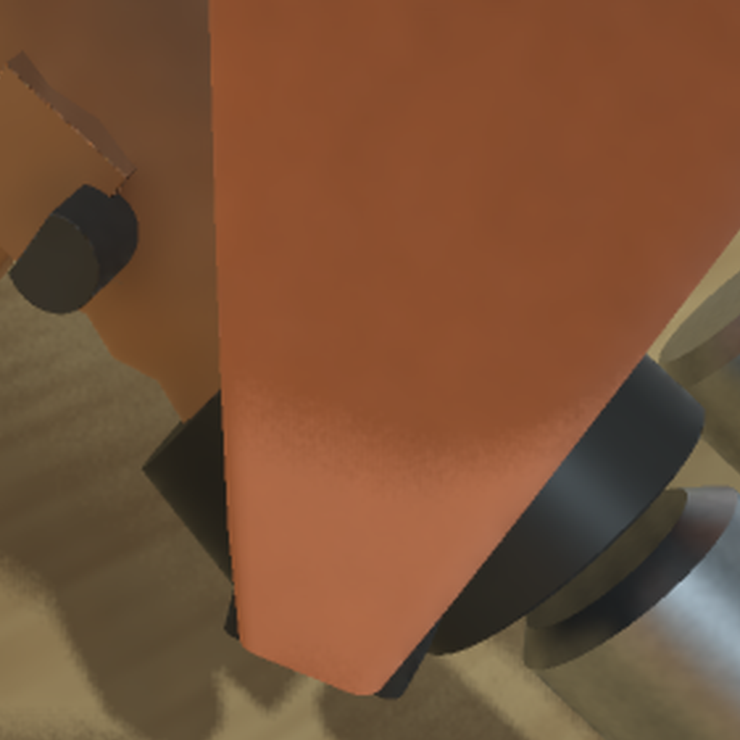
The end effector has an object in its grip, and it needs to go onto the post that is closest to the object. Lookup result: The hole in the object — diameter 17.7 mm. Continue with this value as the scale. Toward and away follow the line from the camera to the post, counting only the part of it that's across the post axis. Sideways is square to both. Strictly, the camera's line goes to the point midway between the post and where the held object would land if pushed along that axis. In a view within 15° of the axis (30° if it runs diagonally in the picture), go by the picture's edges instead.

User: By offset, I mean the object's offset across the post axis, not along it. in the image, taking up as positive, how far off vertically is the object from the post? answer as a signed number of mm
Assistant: -0.8 mm

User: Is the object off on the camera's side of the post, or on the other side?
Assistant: the other side
